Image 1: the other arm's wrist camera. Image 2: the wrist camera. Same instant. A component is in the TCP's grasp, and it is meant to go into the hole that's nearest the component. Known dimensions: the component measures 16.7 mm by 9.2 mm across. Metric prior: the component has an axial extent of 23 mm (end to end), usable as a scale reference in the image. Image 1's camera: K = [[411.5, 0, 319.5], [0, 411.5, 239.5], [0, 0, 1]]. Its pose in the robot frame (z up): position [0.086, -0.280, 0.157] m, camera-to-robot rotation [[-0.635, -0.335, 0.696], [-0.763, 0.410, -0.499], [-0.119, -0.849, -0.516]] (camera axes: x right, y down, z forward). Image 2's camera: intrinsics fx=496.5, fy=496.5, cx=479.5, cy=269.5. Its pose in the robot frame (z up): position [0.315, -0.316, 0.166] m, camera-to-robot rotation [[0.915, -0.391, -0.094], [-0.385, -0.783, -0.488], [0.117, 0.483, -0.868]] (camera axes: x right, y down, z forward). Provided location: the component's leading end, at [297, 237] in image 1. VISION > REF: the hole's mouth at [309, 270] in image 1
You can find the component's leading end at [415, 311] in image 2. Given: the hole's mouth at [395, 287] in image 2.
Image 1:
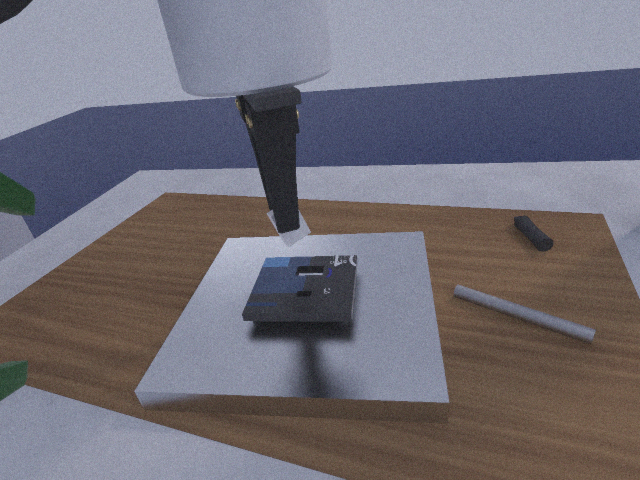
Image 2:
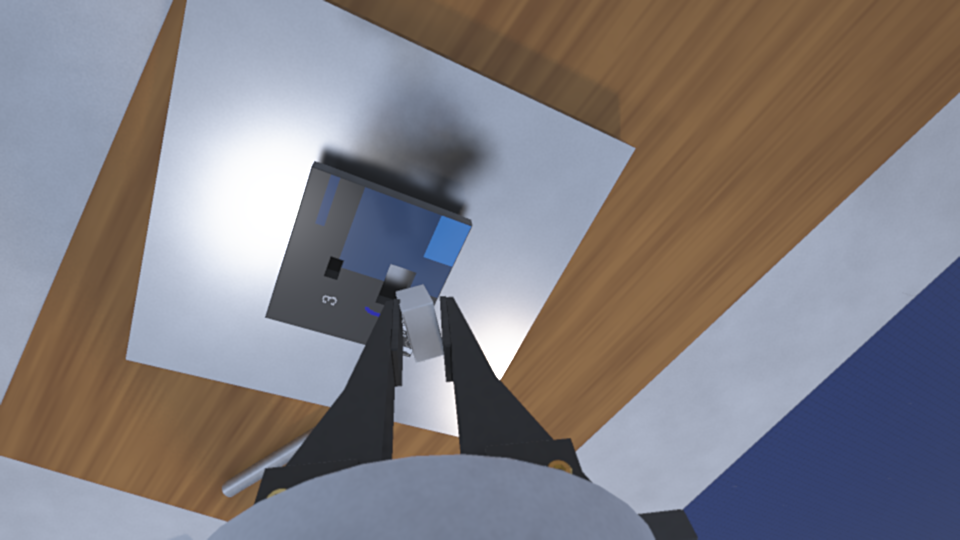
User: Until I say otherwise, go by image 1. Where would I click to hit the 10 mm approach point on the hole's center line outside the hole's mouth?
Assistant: [307, 257]
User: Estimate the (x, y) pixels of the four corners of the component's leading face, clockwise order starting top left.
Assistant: [284, 243], [305, 228], [311, 232], [288, 247]
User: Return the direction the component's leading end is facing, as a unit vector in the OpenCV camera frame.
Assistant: [0.43, 0.79, 0.44]
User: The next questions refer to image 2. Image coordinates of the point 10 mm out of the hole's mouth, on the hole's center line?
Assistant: [394, 302]
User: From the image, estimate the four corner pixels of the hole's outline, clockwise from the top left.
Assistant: [390, 264], [416, 272], [400, 310], [375, 302]
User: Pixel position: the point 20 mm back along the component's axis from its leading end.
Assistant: [423, 330]
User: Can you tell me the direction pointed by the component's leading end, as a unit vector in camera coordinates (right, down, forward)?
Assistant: [-0.23, -0.20, 0.95]
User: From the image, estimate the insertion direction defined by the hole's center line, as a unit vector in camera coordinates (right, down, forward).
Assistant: [-0.12, -0.48, 0.87]
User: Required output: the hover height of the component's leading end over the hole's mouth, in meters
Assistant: 0.0212 m
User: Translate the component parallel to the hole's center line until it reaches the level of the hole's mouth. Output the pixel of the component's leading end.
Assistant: [415, 279]
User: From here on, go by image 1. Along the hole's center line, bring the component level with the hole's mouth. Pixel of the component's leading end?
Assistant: [302, 265]
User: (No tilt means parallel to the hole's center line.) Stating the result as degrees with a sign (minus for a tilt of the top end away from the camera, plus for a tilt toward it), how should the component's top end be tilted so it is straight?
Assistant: +4°
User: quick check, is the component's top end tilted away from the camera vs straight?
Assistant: yes
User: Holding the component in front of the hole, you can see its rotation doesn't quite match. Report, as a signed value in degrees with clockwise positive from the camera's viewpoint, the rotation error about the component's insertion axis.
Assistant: -34 degrees
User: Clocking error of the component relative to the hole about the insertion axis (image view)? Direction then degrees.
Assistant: CCW 34 deg
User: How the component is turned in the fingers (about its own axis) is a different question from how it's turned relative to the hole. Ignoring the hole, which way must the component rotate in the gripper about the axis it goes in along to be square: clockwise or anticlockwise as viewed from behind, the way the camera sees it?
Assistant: clockwise
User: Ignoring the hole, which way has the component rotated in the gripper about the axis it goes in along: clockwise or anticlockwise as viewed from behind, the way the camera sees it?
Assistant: anticlockwise
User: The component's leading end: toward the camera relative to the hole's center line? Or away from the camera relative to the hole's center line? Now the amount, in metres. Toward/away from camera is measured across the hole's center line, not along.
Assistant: away, 0.0069 m
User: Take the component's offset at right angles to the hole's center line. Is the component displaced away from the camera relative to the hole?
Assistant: Yes
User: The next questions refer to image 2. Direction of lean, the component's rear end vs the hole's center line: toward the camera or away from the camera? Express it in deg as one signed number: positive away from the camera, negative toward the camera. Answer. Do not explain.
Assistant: -18
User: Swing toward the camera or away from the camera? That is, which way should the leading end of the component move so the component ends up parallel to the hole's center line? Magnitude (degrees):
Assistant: toward, 18 deg
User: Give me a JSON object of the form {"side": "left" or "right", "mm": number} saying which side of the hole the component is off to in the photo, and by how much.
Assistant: {"side": "right", "mm": 7.2}
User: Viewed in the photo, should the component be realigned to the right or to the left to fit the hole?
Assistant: Left
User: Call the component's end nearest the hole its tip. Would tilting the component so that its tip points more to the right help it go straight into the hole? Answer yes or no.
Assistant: yes
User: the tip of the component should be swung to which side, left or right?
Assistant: right
